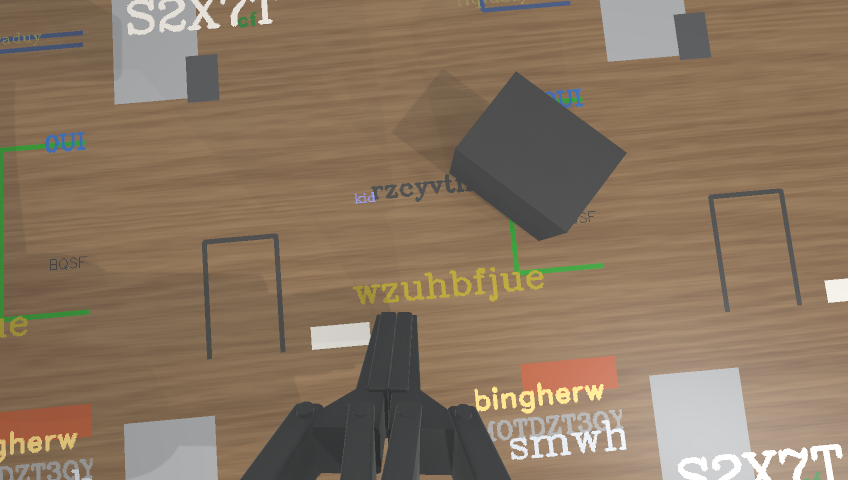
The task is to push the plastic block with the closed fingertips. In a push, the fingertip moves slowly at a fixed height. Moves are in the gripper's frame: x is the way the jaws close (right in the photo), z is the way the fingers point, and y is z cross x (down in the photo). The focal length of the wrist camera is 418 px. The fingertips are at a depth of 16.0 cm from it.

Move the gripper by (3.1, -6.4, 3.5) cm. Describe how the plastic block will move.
It slides, and turns clockwise by about 35° (seen from above).

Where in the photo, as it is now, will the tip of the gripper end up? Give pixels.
(479, 148)

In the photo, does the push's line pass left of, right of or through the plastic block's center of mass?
Left of it

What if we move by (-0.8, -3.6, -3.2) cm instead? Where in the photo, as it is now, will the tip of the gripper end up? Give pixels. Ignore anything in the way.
(358, 296)
